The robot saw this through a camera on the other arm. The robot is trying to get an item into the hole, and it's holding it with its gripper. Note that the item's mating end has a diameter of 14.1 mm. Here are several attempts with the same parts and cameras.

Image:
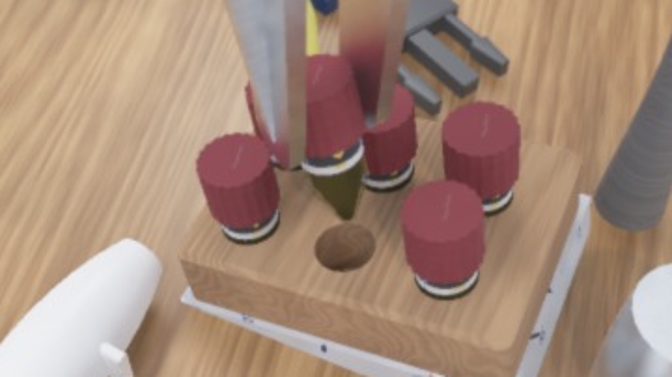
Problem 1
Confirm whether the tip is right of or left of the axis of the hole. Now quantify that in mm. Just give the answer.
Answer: right, 2 mm
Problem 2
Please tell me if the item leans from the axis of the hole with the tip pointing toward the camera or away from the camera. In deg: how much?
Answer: toward, 8 degrees
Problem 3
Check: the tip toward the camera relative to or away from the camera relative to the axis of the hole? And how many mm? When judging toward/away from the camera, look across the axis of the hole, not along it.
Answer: away, 2 mm
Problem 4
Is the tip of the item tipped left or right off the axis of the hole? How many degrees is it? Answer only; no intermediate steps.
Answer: right, 3 degrees
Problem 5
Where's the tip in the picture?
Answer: [348, 218]
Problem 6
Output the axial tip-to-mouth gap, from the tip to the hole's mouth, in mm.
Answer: 7 mm

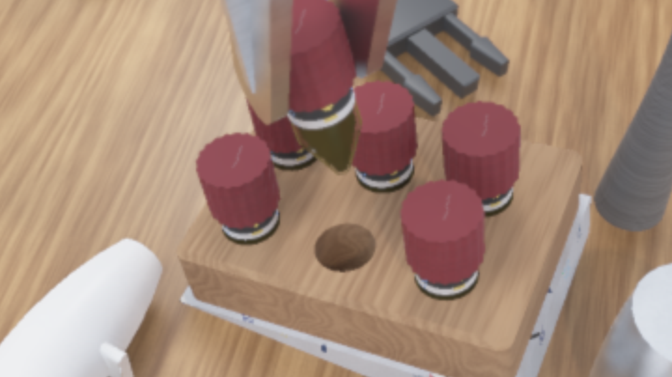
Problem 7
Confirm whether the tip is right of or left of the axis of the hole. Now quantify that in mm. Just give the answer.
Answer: right, 3 mm
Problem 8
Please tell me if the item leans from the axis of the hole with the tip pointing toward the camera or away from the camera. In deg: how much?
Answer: toward, 2 degrees
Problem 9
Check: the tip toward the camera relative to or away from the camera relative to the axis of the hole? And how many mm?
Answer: toward, 1 mm
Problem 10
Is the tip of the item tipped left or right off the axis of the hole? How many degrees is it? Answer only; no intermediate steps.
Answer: right, 6 degrees
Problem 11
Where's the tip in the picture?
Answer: [342, 169]
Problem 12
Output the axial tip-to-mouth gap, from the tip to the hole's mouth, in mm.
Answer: 28 mm

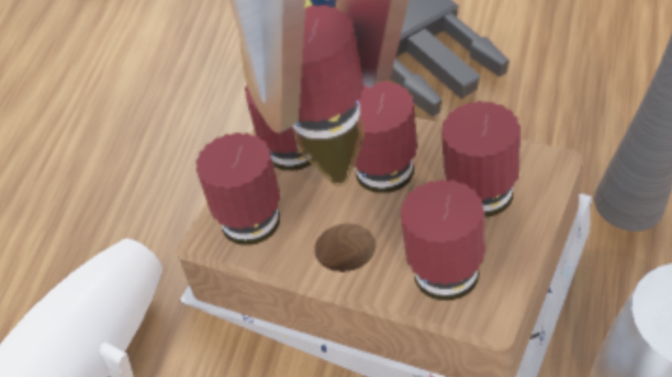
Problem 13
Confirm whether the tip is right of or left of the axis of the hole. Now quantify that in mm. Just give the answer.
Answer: right, 2 mm
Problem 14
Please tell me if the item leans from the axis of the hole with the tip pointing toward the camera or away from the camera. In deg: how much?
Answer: toward, 2 degrees
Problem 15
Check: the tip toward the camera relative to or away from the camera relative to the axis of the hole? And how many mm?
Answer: toward, 3 mm
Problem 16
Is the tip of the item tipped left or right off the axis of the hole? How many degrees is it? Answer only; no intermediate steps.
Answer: right, 1 degree
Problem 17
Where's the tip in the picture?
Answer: [339, 180]
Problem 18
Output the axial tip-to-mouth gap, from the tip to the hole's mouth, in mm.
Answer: 26 mm

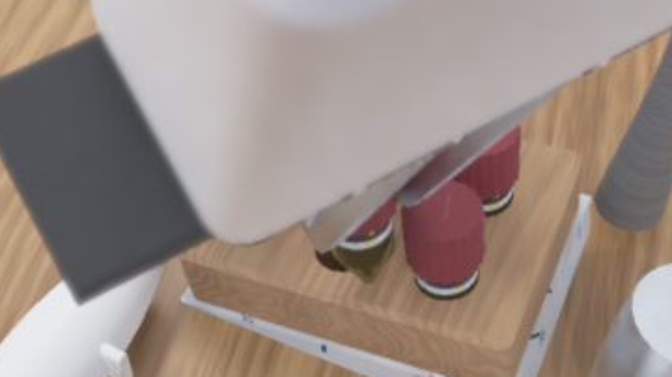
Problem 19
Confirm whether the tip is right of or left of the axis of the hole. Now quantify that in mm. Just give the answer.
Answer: right, 4 mm
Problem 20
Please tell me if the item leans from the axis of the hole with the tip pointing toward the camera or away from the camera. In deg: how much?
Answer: 0 degrees
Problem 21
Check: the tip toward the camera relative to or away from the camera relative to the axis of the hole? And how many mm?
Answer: toward, 12 mm
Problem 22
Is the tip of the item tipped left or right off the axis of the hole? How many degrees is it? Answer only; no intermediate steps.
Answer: 0 degrees
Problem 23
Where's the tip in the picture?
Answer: [368, 277]
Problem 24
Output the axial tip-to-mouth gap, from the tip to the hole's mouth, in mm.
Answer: 2 mm

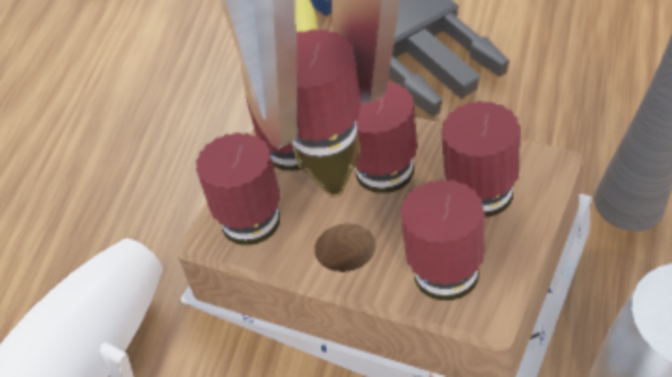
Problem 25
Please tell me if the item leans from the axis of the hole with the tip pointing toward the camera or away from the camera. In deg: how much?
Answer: 0 degrees
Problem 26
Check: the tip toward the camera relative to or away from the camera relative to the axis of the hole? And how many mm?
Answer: away, 2 mm
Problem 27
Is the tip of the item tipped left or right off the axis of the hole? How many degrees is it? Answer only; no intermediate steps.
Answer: 0 degrees
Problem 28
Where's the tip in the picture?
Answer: [335, 191]
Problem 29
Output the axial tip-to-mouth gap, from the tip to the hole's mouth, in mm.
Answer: 17 mm

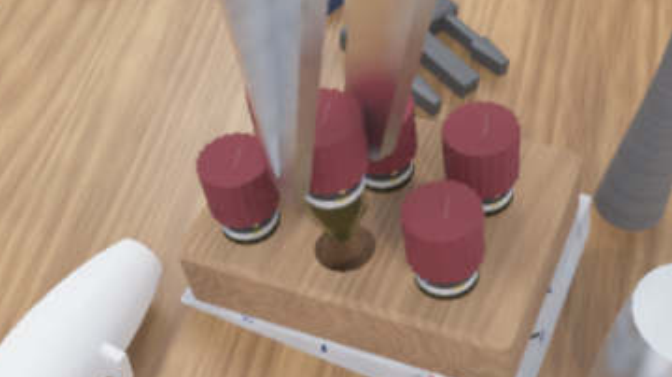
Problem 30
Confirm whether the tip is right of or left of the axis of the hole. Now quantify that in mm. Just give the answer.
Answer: 0 mm
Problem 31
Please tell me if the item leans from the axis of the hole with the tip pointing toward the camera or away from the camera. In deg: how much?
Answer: 0 degrees
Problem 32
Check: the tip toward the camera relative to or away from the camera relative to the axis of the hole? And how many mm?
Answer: 0 mm
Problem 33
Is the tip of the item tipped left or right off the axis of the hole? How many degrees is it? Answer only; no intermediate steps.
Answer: 0 degrees
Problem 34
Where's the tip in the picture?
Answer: [343, 238]
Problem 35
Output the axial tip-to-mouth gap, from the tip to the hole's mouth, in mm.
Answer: 3 mm

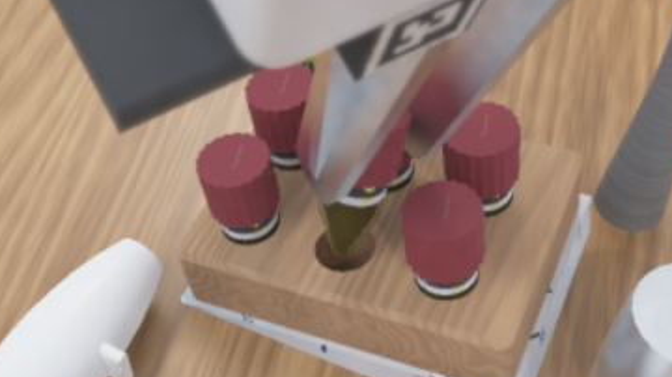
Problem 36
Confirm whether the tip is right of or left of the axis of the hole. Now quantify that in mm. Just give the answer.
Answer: left, 1 mm
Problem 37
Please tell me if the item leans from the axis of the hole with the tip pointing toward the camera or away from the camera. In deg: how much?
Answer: toward, 8 degrees
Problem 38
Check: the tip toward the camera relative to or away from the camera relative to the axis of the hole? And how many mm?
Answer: toward, 3 mm
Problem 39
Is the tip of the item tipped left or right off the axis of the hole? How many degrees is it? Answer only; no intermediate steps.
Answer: left, 17 degrees
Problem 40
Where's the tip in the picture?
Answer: [339, 251]
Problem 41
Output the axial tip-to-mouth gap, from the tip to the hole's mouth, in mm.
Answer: 3 mm

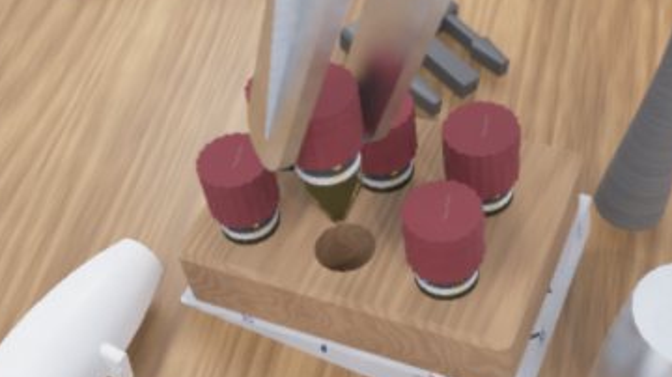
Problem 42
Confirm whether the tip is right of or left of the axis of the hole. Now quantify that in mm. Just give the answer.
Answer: 0 mm
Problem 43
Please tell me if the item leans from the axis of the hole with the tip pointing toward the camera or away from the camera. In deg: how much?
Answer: 0 degrees
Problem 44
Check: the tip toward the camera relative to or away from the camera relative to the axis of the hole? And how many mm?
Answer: 0 mm
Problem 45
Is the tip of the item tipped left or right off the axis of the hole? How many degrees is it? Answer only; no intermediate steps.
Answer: 0 degrees
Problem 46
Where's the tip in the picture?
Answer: [338, 218]
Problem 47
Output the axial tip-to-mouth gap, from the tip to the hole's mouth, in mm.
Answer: 11 mm
